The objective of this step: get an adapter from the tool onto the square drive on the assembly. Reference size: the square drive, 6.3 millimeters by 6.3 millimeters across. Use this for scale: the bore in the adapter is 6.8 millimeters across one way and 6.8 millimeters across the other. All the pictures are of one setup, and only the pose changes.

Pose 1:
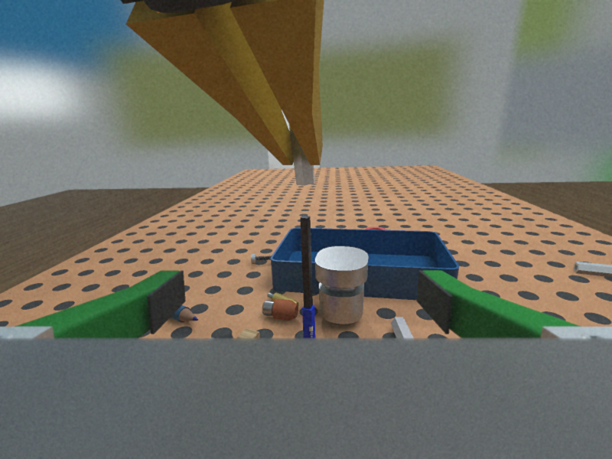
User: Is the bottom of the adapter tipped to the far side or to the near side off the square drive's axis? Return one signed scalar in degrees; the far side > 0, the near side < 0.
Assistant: 2
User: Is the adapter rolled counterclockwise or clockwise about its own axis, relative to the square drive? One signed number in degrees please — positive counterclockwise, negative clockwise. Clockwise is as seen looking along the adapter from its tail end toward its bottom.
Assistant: 15
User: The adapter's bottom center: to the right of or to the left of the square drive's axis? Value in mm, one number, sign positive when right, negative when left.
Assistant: 1
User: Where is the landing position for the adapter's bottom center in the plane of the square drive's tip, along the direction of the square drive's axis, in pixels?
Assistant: [306, 215]

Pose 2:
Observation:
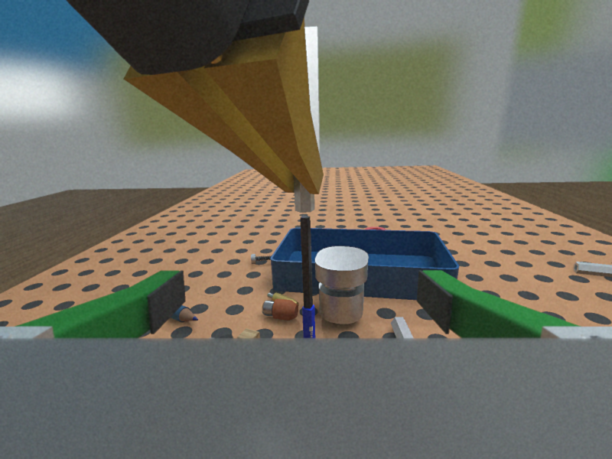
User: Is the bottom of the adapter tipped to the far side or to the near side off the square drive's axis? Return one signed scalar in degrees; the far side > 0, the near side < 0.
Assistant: 0
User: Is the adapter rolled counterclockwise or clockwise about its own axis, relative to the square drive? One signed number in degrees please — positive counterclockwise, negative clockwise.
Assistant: 0
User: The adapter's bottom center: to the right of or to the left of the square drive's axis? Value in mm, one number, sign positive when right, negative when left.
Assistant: 0
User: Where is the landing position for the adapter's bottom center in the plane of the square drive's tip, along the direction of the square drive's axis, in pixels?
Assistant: [305, 216]

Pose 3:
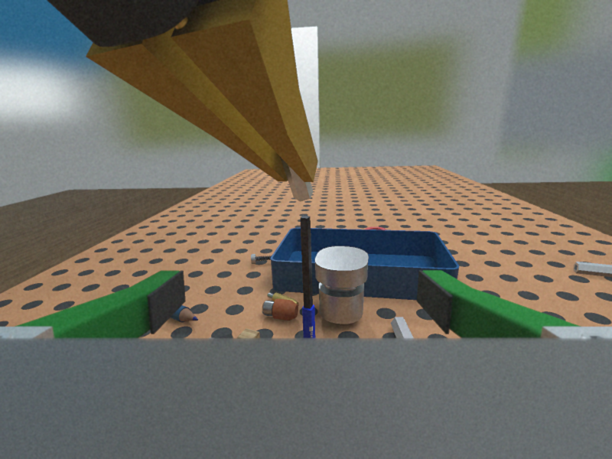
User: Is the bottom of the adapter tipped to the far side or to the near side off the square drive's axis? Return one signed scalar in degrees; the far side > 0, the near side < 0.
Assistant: 27
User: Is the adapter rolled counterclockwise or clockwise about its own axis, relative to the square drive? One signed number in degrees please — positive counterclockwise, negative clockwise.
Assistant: 0
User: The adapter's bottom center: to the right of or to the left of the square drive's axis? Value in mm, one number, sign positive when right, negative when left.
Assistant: -1
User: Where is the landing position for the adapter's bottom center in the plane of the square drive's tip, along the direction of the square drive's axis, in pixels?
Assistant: [304, 217]

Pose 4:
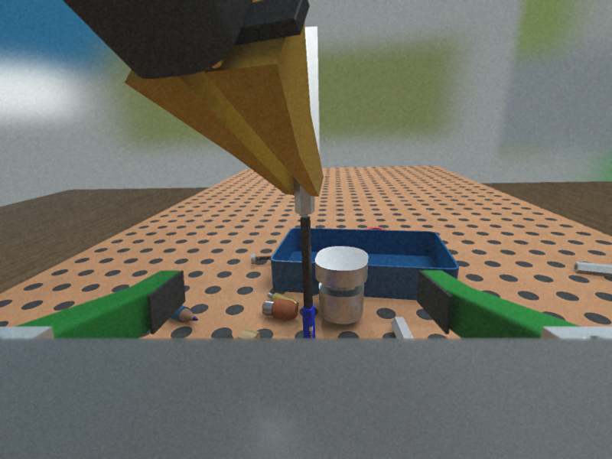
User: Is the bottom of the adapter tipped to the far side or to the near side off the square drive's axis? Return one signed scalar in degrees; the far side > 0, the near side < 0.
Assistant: 0
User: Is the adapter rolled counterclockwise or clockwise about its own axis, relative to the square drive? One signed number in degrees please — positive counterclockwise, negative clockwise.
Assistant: 0
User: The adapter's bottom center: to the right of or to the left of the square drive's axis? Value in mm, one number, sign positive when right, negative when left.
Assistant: 0
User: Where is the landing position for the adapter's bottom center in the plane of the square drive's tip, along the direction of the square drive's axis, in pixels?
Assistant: [305, 216]

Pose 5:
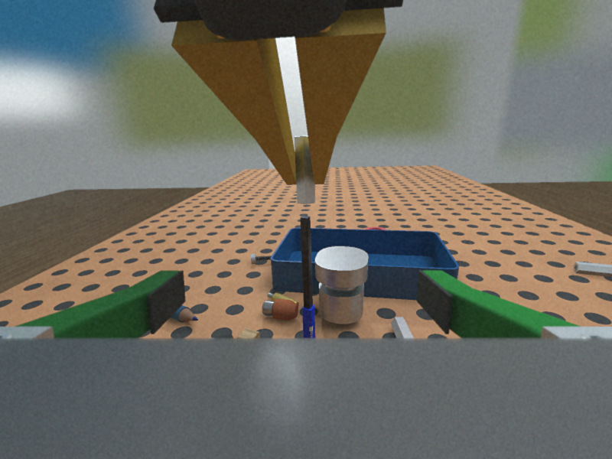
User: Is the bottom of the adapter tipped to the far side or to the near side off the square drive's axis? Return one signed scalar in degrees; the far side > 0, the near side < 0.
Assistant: 0
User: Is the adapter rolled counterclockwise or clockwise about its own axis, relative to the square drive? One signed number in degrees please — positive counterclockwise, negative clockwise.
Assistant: 19
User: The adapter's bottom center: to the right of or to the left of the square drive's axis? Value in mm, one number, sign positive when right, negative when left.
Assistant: 1
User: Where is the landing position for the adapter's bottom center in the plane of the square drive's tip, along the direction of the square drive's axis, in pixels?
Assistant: [306, 217]

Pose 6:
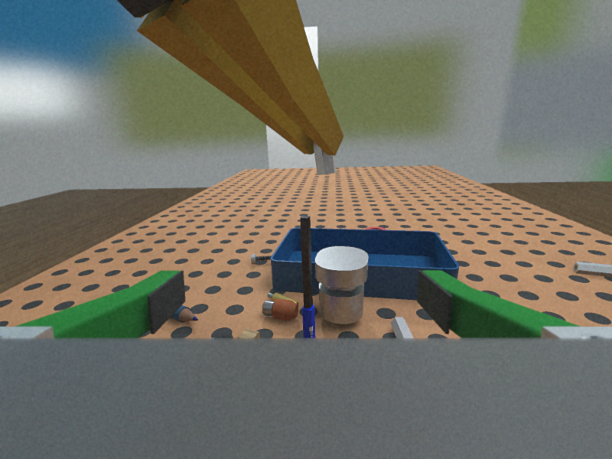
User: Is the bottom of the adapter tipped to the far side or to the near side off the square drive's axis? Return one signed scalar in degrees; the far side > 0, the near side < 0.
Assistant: -2
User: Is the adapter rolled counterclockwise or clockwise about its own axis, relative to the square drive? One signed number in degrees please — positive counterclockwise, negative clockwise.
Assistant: 8
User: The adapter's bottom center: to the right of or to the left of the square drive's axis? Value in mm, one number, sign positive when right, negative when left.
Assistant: 18
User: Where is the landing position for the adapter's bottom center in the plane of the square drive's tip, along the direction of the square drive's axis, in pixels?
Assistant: [327, 214]

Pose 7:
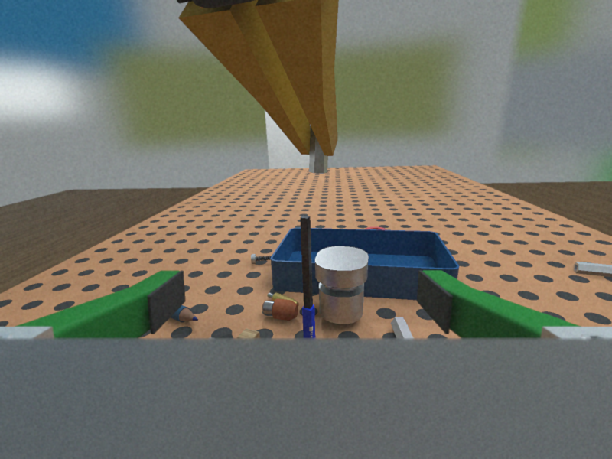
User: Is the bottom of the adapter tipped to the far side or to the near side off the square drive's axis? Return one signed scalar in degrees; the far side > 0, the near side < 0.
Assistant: -2
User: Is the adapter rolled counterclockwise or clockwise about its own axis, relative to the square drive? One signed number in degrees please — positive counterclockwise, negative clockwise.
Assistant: -4
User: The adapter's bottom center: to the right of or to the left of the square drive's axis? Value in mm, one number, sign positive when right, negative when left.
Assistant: 12
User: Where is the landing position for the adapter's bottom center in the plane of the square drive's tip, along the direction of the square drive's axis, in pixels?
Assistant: [318, 206]

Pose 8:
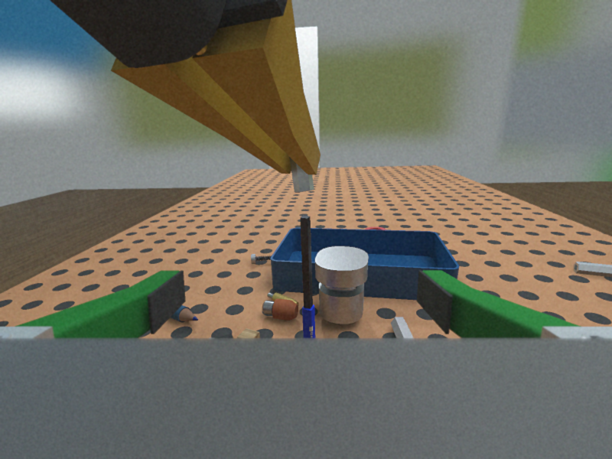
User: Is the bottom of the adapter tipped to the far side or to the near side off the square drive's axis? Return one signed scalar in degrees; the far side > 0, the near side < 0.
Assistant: -8
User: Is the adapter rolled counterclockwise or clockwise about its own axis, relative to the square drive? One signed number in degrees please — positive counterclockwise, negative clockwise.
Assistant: 0
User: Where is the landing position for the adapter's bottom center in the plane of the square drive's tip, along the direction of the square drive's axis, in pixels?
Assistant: [305, 215]
